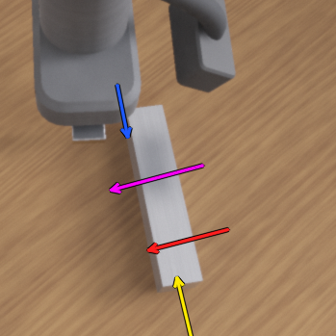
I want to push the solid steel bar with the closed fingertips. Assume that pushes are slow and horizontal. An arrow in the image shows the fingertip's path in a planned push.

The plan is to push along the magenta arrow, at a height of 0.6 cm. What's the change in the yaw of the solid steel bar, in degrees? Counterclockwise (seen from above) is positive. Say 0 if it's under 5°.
41
